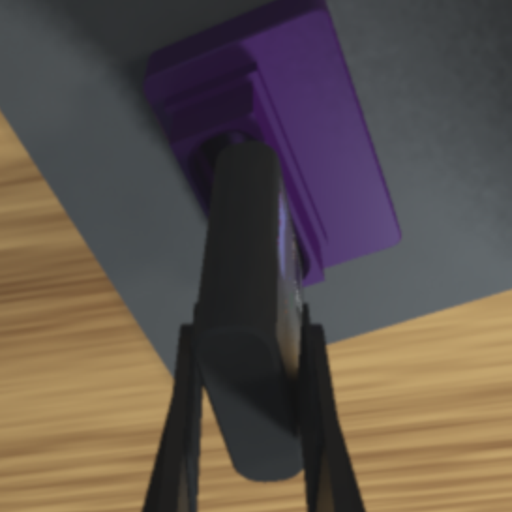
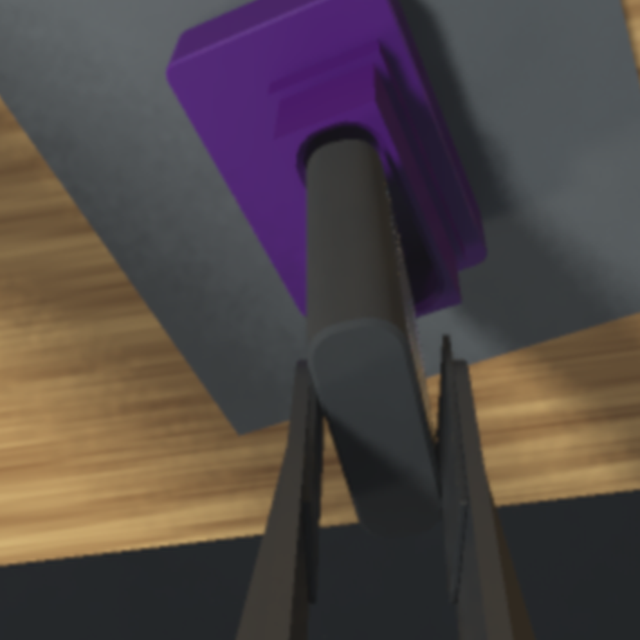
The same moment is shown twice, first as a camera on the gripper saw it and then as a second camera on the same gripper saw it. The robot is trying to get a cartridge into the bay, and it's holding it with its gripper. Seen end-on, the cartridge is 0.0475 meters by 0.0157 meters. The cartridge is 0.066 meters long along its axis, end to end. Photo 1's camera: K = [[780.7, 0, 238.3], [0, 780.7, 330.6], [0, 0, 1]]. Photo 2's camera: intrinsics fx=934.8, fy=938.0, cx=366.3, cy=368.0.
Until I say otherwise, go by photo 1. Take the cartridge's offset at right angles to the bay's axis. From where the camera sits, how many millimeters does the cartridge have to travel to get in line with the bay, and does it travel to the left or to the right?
2.5 mm, to the left
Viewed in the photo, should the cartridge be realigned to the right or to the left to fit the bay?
Left
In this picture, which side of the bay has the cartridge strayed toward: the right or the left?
It has strayed toward the right.
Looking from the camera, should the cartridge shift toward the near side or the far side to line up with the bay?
Far side
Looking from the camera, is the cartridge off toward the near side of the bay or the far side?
Near side
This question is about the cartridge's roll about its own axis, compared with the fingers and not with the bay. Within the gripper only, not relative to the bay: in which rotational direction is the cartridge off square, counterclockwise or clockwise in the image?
Counterclockwise
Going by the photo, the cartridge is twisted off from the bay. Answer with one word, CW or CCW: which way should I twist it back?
CCW
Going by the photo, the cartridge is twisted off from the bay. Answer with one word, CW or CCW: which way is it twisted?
CW
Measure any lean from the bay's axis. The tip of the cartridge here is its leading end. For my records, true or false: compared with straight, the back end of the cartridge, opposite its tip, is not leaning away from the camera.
False
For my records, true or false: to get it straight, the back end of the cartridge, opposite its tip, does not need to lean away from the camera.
True
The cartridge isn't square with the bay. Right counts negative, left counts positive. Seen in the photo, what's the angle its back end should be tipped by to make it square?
-3°
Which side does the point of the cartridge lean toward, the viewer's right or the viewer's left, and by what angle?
The viewer's right, 3°
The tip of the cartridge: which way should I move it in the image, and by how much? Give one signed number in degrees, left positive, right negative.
3°
